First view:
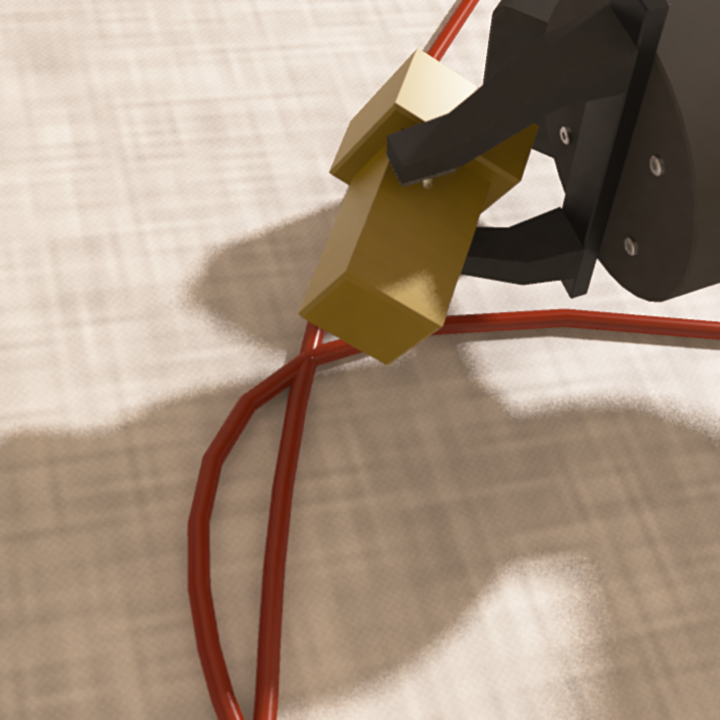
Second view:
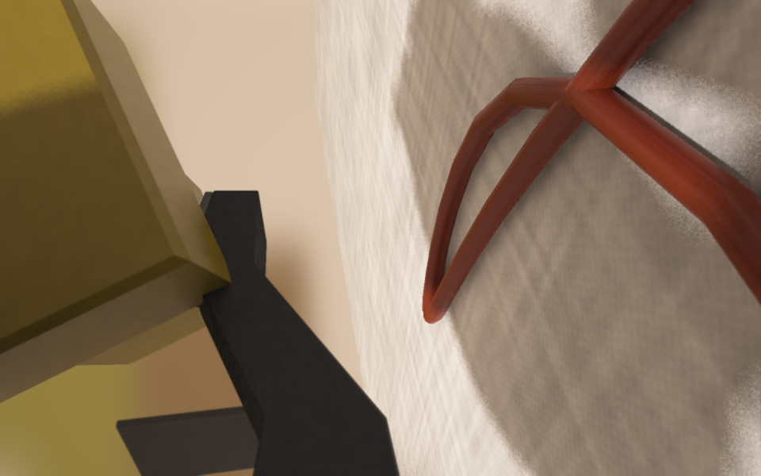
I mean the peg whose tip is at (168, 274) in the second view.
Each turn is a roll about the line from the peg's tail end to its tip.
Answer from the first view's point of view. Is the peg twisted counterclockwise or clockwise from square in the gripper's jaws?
Clockwise
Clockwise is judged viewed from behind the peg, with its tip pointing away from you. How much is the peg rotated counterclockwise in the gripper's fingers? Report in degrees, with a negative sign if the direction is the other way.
+27
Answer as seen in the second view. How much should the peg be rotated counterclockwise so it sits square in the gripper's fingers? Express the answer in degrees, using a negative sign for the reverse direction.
-27
